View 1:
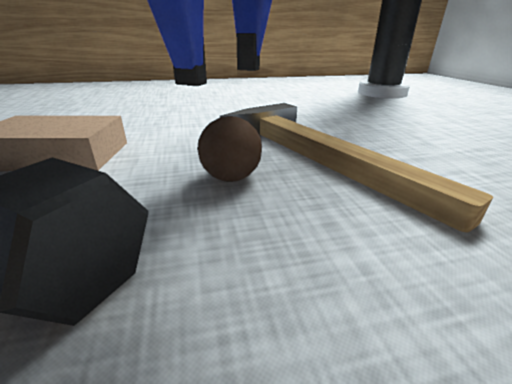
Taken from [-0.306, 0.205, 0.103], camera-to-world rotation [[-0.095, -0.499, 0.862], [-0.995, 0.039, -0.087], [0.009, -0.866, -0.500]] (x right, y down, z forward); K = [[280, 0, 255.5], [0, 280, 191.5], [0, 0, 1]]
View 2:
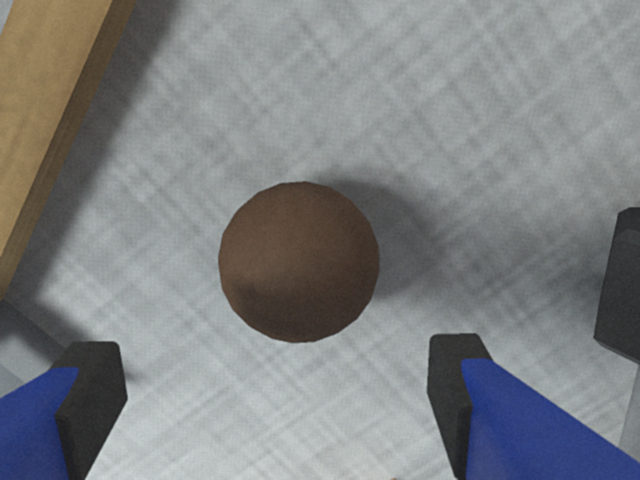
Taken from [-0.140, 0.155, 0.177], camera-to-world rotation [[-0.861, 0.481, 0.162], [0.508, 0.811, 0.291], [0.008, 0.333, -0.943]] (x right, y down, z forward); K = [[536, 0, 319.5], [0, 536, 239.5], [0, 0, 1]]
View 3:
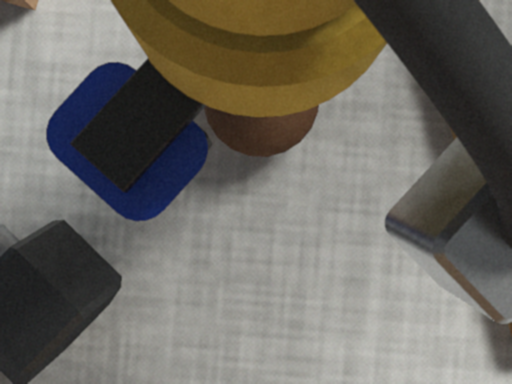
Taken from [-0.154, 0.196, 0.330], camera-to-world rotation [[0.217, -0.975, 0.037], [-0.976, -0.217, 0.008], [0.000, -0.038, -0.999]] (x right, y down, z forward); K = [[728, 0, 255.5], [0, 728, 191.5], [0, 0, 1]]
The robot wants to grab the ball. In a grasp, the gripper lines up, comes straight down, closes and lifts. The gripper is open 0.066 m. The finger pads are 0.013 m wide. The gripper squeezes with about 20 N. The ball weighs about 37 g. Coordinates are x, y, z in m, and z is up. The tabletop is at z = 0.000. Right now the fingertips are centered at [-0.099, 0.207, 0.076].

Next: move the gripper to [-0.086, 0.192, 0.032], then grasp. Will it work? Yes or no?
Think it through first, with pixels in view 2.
Open fingertips: [106, 267] and [333, 262]
Their height above the table: 0.032 m
Way in: a finger hits the ball at [338, 294].
Answer: No

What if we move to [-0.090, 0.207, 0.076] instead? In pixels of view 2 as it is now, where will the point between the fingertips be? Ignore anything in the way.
[241, 387]

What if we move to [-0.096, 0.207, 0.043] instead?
[273, 307]

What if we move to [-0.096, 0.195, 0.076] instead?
[235, 331]

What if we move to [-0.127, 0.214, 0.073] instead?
[401, 328]

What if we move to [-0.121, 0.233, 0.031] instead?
[394, 316]

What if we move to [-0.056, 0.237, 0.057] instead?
[209, 477]

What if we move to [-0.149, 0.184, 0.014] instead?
[390, 122]
